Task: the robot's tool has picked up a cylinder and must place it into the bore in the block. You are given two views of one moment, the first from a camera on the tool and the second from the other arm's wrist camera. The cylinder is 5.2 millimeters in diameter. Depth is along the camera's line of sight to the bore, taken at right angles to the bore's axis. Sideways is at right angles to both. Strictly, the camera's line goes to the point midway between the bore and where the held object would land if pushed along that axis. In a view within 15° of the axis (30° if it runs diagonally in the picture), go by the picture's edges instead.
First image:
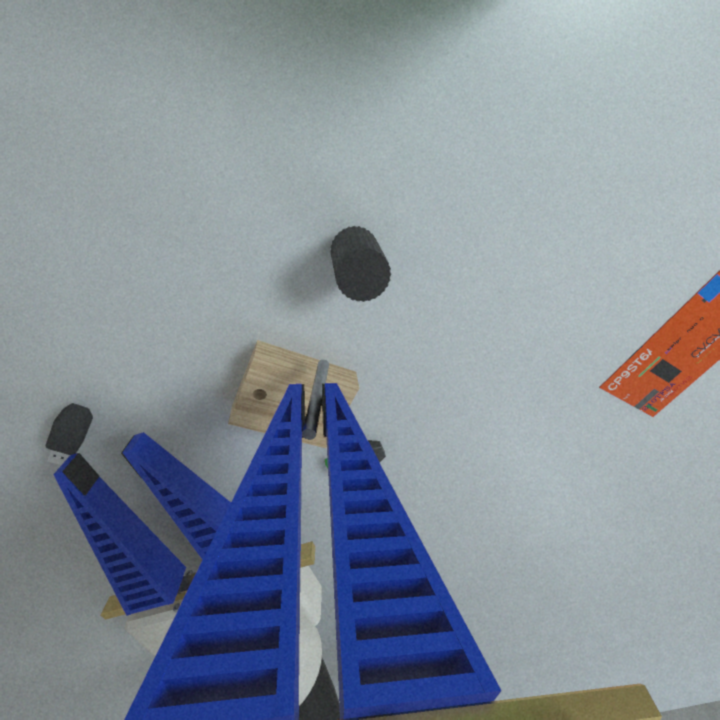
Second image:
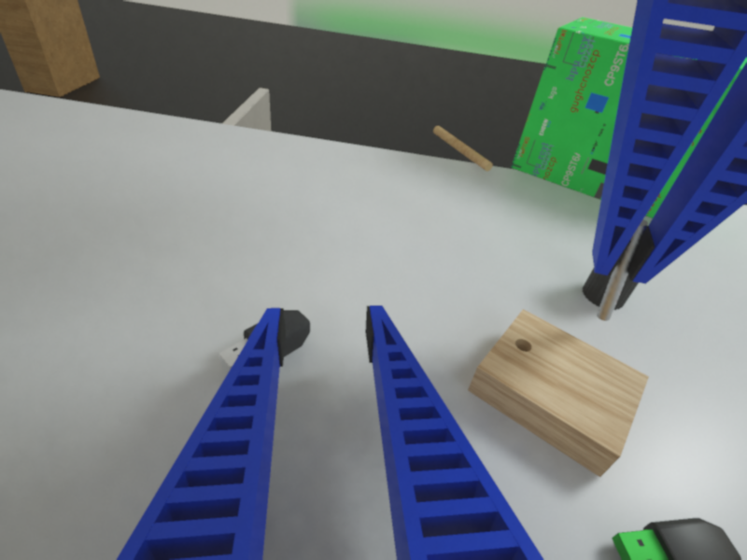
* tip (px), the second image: (603, 316)
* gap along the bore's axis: 7.4 mm
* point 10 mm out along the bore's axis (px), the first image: (257, 407)
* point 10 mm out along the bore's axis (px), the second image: (532, 328)
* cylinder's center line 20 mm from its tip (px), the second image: (617, 279)
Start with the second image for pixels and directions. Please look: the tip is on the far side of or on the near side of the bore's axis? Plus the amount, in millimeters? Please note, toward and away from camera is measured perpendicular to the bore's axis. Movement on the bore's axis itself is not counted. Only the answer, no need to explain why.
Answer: 30.9 mm to the far side
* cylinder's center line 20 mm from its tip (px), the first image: (318, 390)
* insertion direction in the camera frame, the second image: [-0.11, 0.75, 0.65]
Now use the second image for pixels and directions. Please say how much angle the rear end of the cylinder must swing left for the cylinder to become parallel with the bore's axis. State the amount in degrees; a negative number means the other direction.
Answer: -8
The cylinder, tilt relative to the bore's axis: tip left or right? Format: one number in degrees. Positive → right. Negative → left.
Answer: 8
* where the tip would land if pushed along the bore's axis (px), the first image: (322, 355)
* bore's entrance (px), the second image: (523, 345)
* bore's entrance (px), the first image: (259, 394)
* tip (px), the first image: (323, 364)
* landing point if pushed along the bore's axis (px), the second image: (595, 328)
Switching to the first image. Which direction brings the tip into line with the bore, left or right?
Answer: left
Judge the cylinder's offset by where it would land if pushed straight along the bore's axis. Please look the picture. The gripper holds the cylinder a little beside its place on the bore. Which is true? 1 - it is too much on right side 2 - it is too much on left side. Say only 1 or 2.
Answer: 1
